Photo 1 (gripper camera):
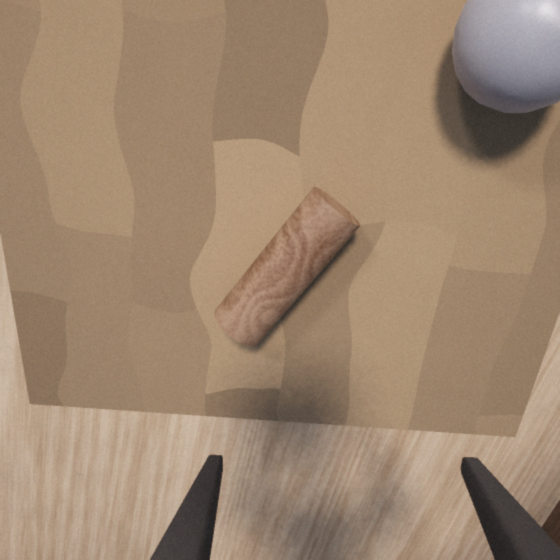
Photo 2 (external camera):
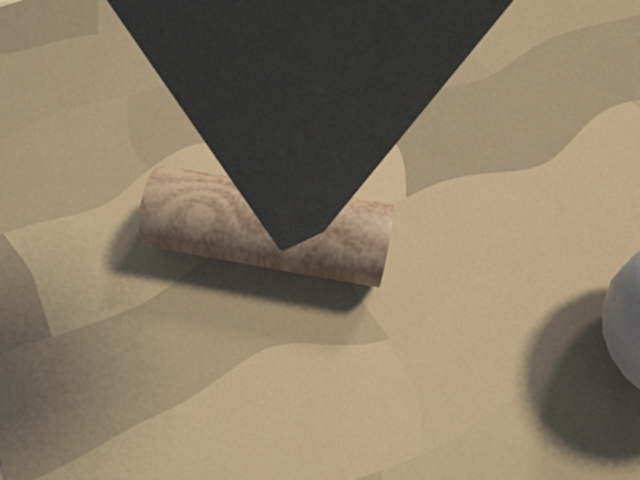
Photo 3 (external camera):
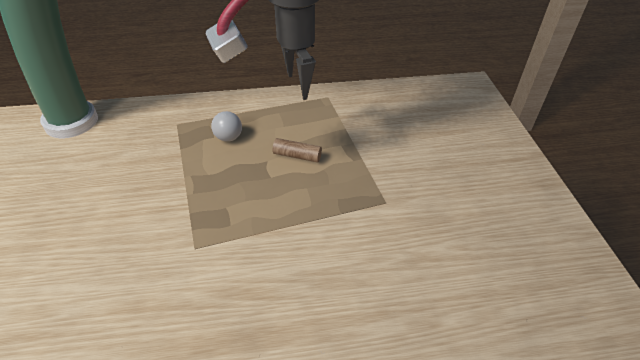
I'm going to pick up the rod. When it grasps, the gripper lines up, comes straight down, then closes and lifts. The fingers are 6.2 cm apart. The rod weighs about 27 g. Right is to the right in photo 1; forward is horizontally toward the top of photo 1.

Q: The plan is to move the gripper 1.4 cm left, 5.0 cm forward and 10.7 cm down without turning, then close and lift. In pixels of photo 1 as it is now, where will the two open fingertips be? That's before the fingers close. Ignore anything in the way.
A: [216, 184] and [361, 184]

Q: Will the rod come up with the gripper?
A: No

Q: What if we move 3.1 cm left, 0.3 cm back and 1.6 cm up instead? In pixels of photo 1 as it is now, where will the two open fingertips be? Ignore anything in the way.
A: [82, 522] and [350, 525]

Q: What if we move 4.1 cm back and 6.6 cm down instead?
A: [247, 418] and [392, 419]

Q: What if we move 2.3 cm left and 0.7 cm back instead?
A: [139, 480] and [371, 482]

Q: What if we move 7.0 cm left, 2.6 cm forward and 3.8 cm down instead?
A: [12, 304] and [208, 306]
